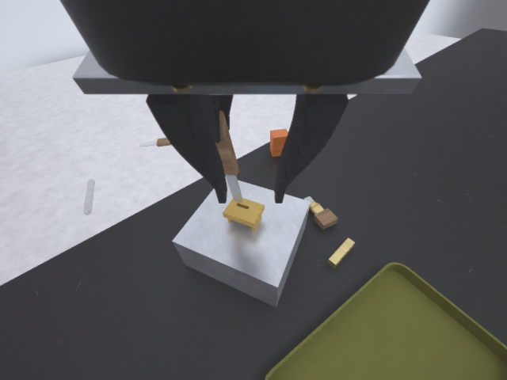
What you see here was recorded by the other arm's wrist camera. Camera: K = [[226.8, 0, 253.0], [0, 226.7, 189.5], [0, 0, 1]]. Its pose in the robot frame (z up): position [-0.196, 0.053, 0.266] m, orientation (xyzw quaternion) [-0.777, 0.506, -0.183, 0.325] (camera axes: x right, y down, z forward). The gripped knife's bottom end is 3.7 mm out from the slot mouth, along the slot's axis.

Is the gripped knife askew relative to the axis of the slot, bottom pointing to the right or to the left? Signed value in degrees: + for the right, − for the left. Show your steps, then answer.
Bottom at (238, 202)
50 mm back along its center line: (226, 161)
If it were straight, that would be at (233, 166)
The difference has a component of 6.8 px to the left
At about 1.05 px/mm, that's 6.8 / 1.05 = 6.5 mm
Its back end leans asin(6.5 / 50) = 7° that way, so its bottom points to the right
Answer: +7
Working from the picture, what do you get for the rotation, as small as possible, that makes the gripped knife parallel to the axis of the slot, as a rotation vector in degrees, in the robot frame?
[14, -8, 0]
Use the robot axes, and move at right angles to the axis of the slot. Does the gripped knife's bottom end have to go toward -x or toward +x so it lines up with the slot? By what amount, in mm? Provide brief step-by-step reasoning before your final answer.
Move to the right ≈ 3.6 mm, along [0.54, -0.84, 0.00]
Move away from the viewer ≈ -3.4 mm, along [0.84, 0.54, 0.00]
x: 3.6 × 0.54 + -3.4 × 0.84 = -0.9 mm
Answer: 0.9 mm -x
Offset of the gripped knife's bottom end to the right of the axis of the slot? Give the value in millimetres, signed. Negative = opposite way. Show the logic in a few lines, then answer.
Bottom at (238, 202), slot at (242, 206)
Gap along the axis ≈ 3.7 mm
Pushed straight in, it lands at (239, 204)
Its miss has a component of 3.3 px to the left
Scale that way ≈ 0.91 px/mm
Offset = 3.3 / 0.91 = 3.6 mm
Answer: -3.6
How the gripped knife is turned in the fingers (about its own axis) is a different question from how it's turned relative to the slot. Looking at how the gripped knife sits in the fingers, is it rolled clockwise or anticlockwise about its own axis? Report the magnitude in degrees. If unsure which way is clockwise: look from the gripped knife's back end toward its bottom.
Hard to tell from this view: probably between 11° clockwise and 17° anticlockwise. I'd look again from closer, or from another side.
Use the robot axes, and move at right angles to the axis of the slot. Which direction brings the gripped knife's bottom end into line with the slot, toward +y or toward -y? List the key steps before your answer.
Move to the right ≈ 3.6 mm, along [0.54, -0.84, 0.00]
Move away from the viewer ≈ -3.4 mm, along [0.84, 0.54, 0.00]
y: 3.6 × -0.84 + -3.4 × 0.54 = -4.9 mm
Answer: -y
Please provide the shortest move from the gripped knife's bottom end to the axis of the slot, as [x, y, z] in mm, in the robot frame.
[-0.9, -4.8, 0.0]
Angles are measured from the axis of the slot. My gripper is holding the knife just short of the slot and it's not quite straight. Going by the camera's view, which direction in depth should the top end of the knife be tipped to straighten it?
Toward the camera
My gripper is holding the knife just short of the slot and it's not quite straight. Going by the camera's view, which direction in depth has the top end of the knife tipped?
Away from the camera
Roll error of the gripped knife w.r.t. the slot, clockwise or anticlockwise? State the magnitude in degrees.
Hard to tell from this view: somewhere between 22° clockwise and 6° anticlockwise. A closer look or another angle would help.
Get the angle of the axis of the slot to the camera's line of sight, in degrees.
40
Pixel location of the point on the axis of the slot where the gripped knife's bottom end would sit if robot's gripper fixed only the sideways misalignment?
(242, 203)
